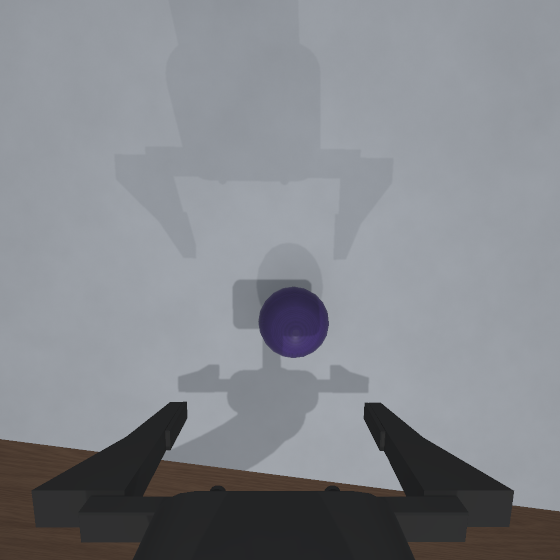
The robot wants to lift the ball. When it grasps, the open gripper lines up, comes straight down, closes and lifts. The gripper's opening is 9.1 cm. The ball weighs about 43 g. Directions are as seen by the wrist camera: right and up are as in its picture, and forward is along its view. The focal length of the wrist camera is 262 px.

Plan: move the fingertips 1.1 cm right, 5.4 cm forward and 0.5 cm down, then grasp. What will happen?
The fingers miss it, and close on air.

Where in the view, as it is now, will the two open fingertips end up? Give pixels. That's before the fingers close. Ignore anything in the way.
(229, 379) and (355, 380)

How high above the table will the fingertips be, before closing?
3.5 cm
